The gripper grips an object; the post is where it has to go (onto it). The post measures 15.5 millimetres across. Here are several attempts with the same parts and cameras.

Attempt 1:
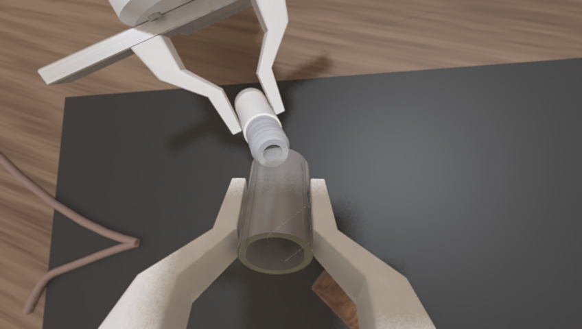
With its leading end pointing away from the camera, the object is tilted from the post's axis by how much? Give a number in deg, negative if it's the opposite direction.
-4
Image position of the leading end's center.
(280, 169)
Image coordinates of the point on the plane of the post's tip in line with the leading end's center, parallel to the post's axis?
(273, 153)

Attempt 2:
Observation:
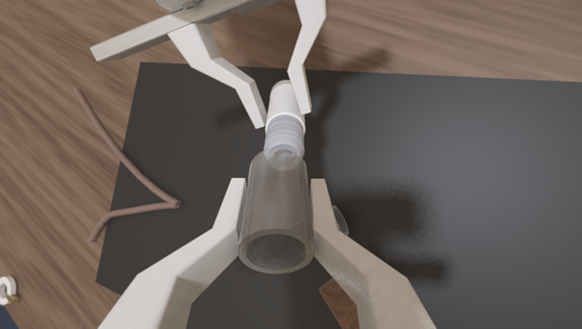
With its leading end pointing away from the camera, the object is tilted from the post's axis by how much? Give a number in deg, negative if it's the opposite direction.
-2
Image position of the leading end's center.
(278, 170)
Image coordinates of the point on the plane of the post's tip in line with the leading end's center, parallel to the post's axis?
(279, 158)

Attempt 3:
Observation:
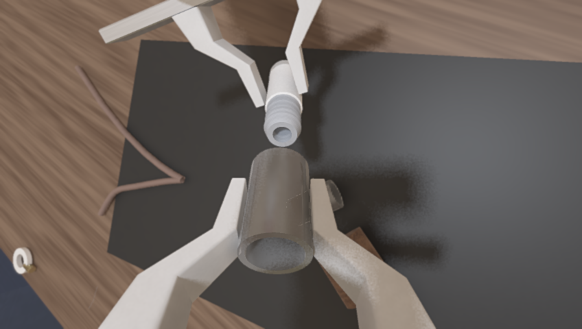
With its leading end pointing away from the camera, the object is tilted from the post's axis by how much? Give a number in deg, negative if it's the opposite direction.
0
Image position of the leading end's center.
(280, 169)
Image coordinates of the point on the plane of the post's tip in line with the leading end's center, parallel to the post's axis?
(282, 134)
